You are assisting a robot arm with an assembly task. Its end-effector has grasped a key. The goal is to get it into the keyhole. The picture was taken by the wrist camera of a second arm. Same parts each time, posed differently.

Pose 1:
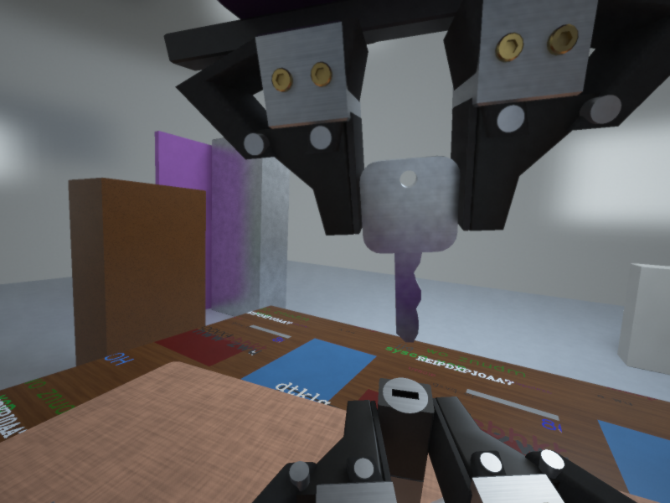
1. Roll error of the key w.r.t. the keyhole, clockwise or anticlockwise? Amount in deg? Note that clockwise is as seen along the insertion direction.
Anticlockwise, 2.3°

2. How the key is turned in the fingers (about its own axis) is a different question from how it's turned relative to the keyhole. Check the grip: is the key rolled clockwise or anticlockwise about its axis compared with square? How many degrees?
Anticlockwise, 2.3°

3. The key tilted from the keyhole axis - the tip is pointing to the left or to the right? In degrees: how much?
Right, 5.0°

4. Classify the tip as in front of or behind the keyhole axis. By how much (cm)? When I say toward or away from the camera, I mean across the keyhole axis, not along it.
Behind, 0.3 cm
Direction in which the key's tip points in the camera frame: [0.09, 0.94, 0.33]

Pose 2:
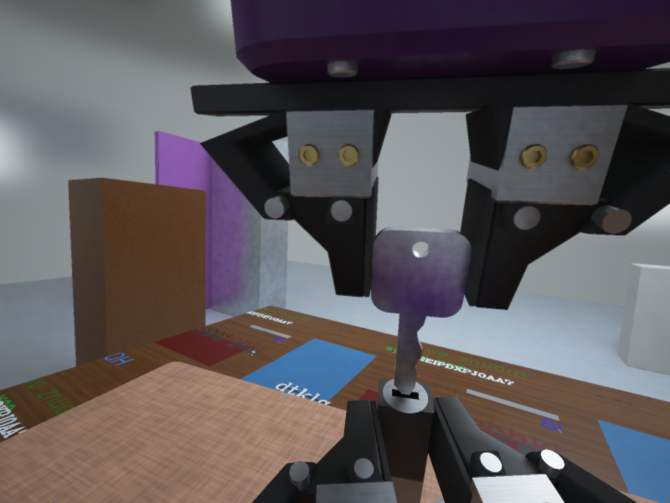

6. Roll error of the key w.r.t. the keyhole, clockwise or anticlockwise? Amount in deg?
0.0°

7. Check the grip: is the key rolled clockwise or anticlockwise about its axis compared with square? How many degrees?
0.0°

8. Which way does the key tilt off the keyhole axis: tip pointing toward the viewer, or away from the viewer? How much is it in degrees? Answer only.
0.0°

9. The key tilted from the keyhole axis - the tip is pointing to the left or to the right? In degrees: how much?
0.0°

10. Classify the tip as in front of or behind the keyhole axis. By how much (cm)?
0.0 cm
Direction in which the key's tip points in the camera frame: [0.00, 0.93, 0.36]

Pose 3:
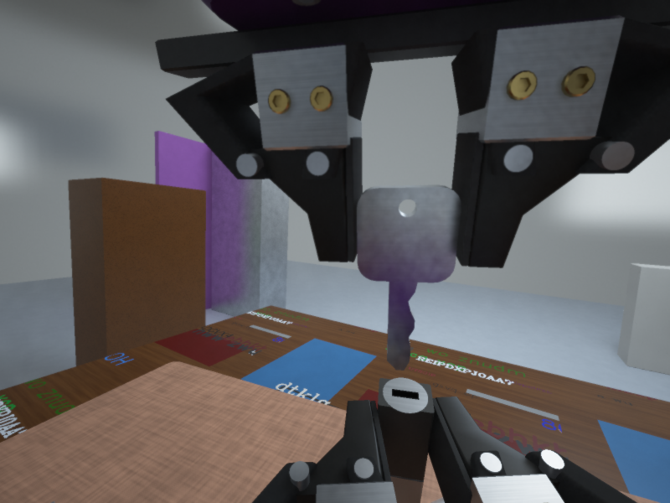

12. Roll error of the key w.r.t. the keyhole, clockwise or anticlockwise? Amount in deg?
Anticlockwise, 2.2°

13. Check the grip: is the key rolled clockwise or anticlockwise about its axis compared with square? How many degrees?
Anticlockwise, 2.2°

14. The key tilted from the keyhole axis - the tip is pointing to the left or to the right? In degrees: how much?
Right, 1.9°

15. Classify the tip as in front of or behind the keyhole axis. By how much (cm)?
In front, 0.2 cm
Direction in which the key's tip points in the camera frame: [0.04, 0.94, 0.35]

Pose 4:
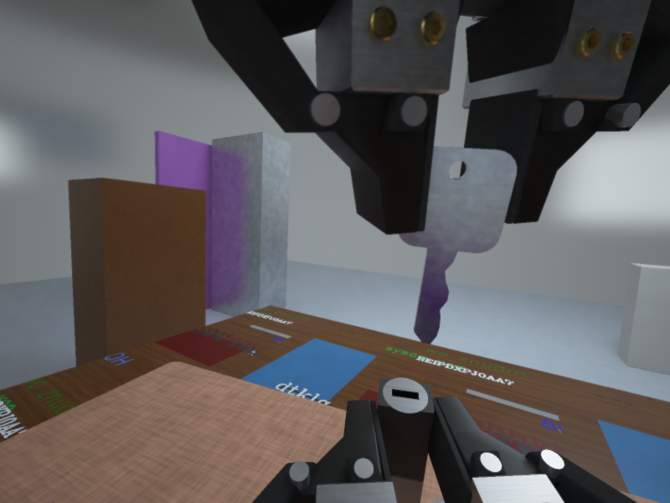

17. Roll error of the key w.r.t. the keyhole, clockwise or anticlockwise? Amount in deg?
Clockwise, 2.3°

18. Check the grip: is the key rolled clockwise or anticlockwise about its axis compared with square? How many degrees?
Clockwise, 27.6°

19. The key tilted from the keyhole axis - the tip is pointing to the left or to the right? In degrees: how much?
Left, 2.7°
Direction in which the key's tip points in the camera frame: [-0.04, 0.93, 0.36]

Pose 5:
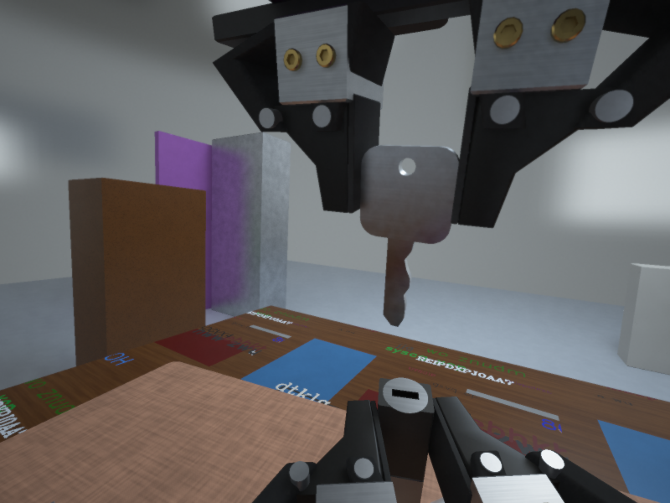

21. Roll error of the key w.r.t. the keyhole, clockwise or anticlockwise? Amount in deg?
Clockwise, 14.4°

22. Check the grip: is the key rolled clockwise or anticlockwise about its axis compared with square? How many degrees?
0.0°

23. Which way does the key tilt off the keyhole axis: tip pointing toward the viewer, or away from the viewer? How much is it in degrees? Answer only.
Away, 2.6°

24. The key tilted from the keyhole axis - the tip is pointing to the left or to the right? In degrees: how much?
Left, 0.3°

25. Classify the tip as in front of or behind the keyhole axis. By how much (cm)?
Behind, 0.6 cm
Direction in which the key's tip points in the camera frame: [0.01, 0.92, 0.40]

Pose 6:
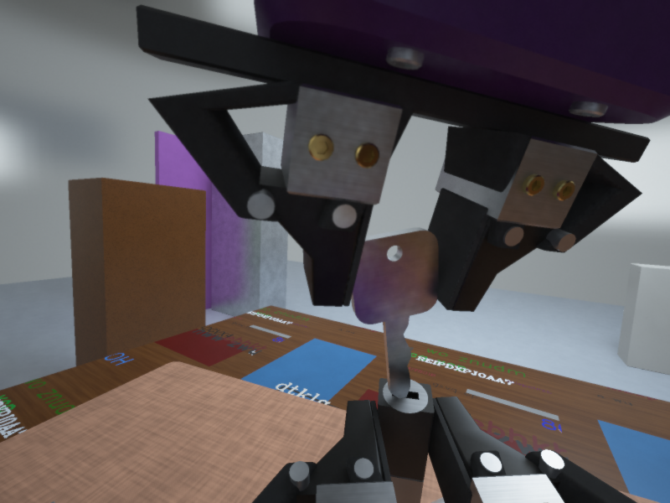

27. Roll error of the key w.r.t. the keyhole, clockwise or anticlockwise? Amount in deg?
Anticlockwise, 22.6°

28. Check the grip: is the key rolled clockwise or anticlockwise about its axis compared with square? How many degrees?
Clockwise, 1.0°

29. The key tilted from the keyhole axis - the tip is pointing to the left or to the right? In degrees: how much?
Right, 6.9°

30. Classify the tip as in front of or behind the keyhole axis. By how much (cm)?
In front, 0.1 cm
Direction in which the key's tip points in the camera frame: [0.12, 0.93, 0.34]
